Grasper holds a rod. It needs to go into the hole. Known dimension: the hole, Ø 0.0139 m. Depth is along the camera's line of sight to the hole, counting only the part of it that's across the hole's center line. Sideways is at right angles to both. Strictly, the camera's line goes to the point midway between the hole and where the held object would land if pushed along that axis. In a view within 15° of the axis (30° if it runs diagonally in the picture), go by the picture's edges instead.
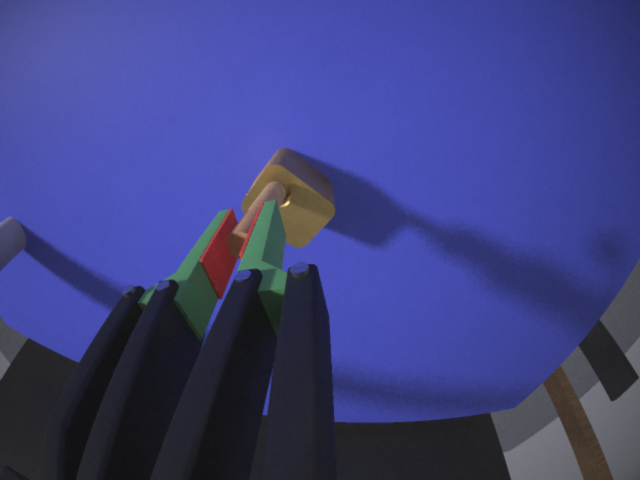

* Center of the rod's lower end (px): [275, 191]
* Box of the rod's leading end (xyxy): [264, 181, 286, 202]
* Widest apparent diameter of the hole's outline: 23 px
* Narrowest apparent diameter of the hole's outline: 21 px
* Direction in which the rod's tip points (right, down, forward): [0.09, -0.50, 0.86]
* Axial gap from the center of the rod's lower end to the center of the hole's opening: 7 mm
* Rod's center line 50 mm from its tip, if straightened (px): [259, 235]
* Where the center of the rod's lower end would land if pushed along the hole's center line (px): [277, 187]
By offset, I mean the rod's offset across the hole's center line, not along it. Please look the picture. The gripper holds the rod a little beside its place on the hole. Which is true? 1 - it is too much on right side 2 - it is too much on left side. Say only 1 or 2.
2
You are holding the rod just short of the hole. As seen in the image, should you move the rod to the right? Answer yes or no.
Yes
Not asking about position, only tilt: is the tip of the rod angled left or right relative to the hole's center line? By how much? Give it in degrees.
Right, 5°
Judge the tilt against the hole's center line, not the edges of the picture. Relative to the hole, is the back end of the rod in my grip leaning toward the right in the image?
No
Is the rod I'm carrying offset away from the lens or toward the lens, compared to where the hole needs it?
It's offset toward the lens.
